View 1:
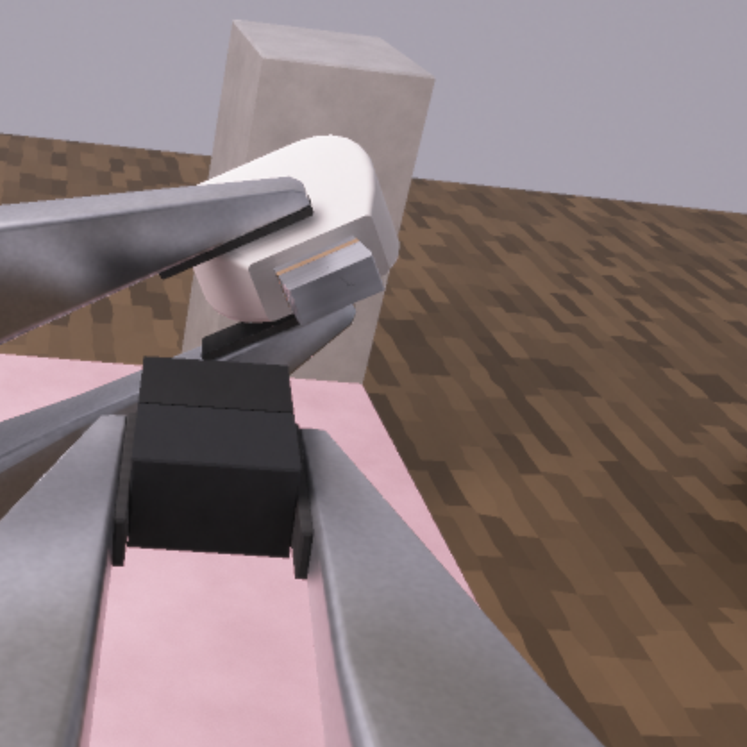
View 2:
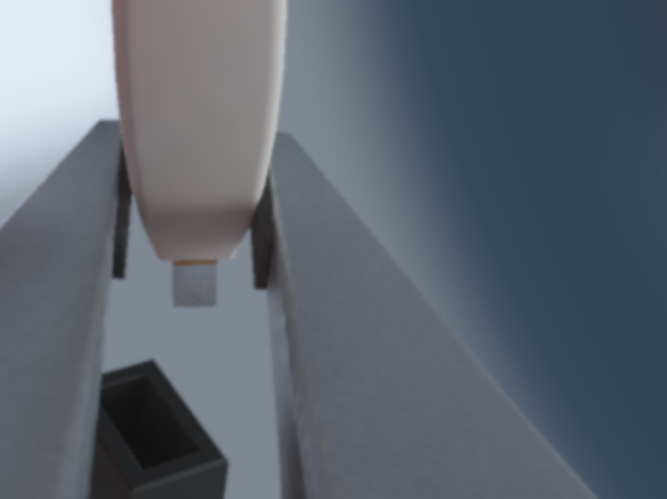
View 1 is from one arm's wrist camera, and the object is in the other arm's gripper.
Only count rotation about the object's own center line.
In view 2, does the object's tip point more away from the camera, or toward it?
Away
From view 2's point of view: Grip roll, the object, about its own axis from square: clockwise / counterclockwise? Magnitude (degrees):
3 degrees counterclockwise
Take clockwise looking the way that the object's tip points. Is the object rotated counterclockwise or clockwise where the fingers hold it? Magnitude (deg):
3 degrees counterclockwise
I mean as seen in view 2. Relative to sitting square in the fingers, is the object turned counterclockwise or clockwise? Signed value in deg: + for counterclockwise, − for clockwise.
3
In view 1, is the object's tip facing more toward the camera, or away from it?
Toward
